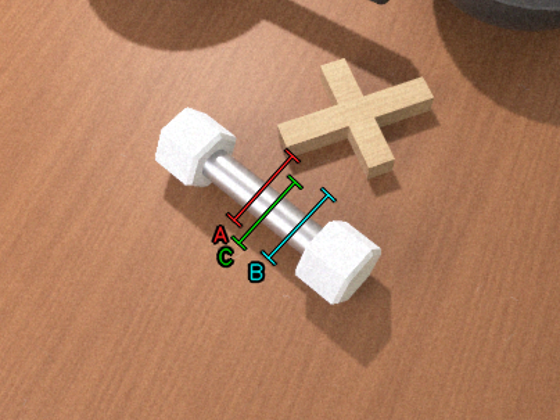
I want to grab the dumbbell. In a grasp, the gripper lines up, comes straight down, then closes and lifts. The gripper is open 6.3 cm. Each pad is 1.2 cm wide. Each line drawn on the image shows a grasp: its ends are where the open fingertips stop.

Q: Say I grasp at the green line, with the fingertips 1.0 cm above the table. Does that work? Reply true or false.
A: true
